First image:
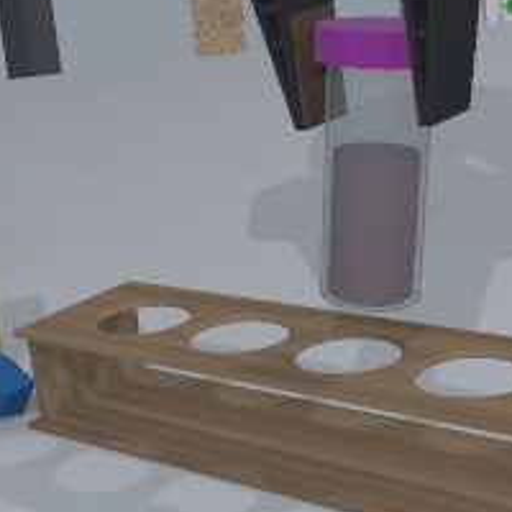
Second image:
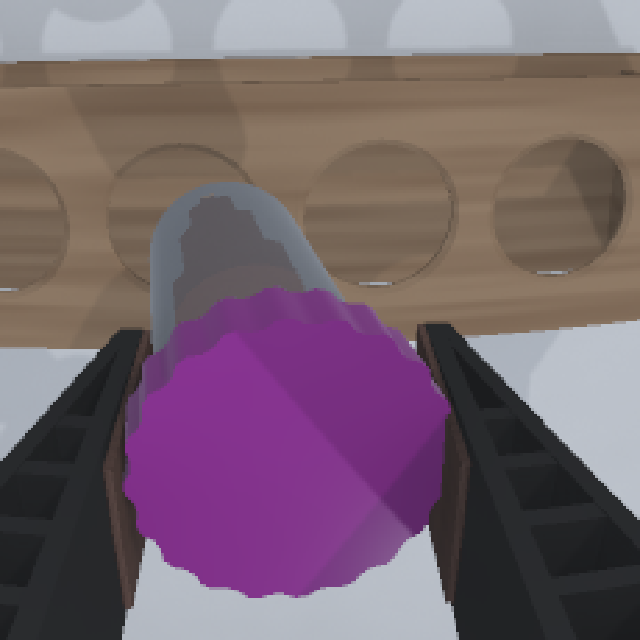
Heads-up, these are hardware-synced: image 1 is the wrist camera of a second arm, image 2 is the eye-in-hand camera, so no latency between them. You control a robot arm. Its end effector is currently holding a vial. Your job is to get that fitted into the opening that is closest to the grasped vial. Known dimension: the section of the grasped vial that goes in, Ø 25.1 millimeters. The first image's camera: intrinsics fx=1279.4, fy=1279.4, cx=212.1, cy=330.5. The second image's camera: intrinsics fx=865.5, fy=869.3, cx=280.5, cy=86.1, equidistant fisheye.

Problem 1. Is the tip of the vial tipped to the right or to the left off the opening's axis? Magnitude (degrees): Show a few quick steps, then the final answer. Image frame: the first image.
Tip at [369, 297]
50 mm back along its center line: [379, 97]
If it were straight, that would be at [355, 98]
The difference has a component of 23.4 px to the right
At about 4.24 px/mm, that's 23.4 / 4.24 = 5.5 mm
Its tail end leans asin(5.5 / 50) = 6° that way, so its tip points to the left
Answer: Left, 6°

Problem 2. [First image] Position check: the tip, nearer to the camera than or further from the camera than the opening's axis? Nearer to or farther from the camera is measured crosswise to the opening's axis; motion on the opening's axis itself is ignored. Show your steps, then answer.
The first image: tip at [369, 297], opening at [347, 351]
The second image: tip at [225, 254], opening at [182, 224]
Let g be the gap along the axis, d the offset away from the first image's camera, and s the offset to the right in the first image
s ≈ 6.6 mm
In the first image it looks 13.2 mm out along the axis: 0.94 g + 0.35 d = 13.2
In the second image it looks 3.7 mm out along the axis: 0.33 g - 0.66 d - 0.67 s = 3.7
Solving: g = 15.7 mm, d = -4.5 mm
Answer: Nearer
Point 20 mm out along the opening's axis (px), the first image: [342, 277]
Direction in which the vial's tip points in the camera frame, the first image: [0.00, 0.94, 0.35]
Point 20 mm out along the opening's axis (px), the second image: [176, 265]
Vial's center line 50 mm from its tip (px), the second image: [268, 391]
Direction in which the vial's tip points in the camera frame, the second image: [-0.15, -0.12, 0.98]
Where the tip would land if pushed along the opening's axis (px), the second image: [226, 223]
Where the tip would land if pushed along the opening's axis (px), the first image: [374, 355]

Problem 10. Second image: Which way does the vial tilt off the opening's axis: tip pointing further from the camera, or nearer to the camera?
Further

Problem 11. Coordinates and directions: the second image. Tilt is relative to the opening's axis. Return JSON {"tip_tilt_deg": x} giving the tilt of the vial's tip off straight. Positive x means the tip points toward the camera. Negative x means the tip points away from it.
{"tip_tilt_deg": -4}
